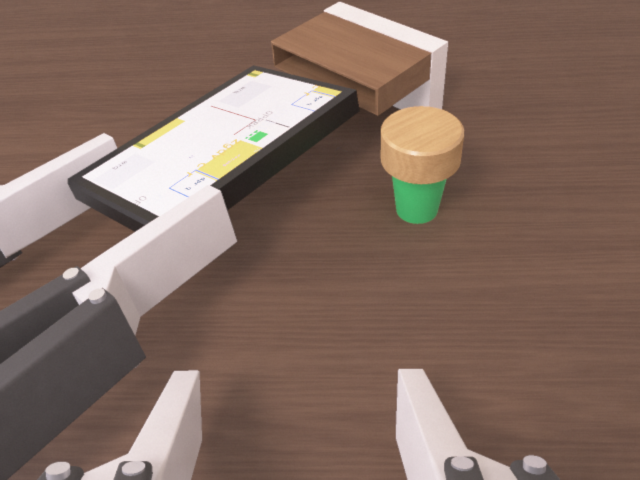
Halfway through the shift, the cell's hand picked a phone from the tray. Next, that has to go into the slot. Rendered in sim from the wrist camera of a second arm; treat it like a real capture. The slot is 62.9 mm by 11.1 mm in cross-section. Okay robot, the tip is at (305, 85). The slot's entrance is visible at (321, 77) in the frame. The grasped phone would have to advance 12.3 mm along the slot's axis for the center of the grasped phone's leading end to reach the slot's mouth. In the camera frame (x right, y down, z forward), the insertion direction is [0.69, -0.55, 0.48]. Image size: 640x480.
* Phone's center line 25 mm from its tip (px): (265, 112)
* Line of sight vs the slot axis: 53.1°
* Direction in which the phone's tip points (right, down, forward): [0.65, -0.57, 0.50]
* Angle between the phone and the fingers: 2.8°
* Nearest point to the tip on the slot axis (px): (302, 89)
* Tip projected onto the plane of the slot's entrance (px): (324, 73)
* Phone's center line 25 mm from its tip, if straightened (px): (263, 111)
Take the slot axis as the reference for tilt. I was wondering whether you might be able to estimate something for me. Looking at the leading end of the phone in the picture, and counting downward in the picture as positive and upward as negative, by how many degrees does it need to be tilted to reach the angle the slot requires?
+1.8°
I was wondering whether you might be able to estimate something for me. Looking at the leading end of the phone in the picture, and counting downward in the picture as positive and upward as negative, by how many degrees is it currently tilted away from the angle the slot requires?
-1.8°
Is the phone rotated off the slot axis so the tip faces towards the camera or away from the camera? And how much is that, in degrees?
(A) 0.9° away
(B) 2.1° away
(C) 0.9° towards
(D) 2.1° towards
B
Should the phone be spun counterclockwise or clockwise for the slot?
Clockwise
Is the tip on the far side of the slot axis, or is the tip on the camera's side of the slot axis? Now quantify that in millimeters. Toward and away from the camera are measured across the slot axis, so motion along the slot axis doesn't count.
3.2 mm to the camera's side
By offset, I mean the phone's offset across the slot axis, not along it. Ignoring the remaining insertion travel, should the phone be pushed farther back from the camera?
Yes.
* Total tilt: 2.8°
